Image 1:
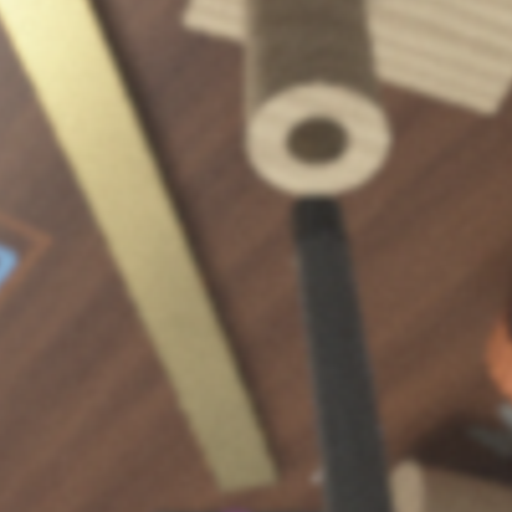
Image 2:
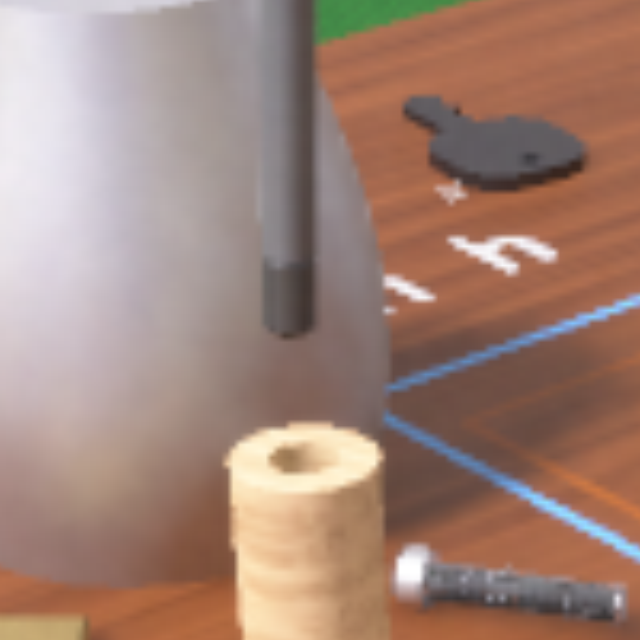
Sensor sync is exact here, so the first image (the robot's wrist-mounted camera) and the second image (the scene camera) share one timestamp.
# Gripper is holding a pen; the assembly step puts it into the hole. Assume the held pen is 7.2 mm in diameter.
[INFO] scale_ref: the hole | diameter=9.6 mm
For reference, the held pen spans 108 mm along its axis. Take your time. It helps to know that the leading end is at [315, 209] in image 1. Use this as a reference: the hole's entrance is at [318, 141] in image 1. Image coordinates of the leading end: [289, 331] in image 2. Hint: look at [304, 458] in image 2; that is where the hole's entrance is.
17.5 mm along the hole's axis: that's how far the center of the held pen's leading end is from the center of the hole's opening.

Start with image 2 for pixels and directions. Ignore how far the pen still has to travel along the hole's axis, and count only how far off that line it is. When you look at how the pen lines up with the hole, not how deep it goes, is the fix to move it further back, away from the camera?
No
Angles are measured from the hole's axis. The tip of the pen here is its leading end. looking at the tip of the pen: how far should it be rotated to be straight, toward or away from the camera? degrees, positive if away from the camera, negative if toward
+5°
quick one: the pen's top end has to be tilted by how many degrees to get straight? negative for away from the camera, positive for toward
+5°
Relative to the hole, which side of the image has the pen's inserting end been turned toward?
Left
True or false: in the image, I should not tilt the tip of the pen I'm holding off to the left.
True
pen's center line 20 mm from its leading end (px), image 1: [330, 304]
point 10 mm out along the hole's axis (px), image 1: [322, 184]
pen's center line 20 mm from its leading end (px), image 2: [288, 184]
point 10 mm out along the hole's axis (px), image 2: [299, 390]
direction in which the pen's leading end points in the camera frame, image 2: [-0.07, 0.88, 0.48]
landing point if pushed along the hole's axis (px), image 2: [298, 451]
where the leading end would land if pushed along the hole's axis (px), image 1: [308, 130]
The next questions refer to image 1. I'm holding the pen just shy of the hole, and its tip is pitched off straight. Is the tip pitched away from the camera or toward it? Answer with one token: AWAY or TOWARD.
AWAY
